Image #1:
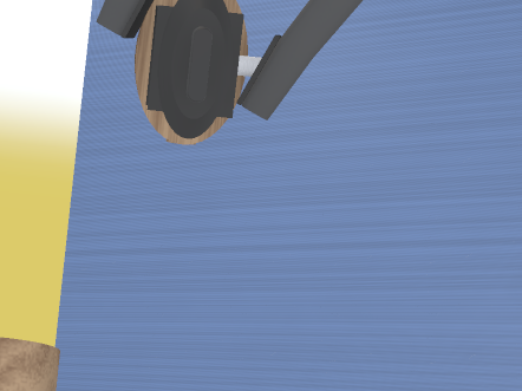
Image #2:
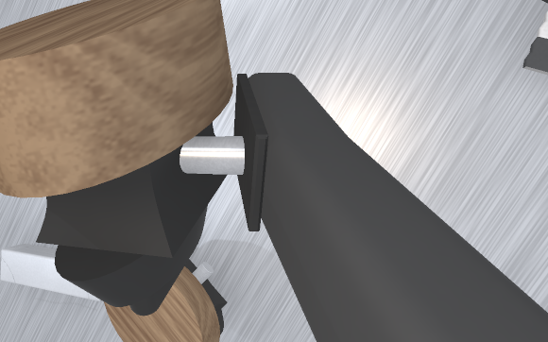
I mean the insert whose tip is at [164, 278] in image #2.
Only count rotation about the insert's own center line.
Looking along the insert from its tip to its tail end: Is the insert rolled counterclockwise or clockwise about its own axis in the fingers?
Counterclockwise

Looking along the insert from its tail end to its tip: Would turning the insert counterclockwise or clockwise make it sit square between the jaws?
Counterclockwise

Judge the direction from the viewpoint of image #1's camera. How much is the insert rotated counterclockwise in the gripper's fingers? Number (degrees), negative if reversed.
24

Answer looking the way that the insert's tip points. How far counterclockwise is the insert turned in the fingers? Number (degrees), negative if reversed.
-24
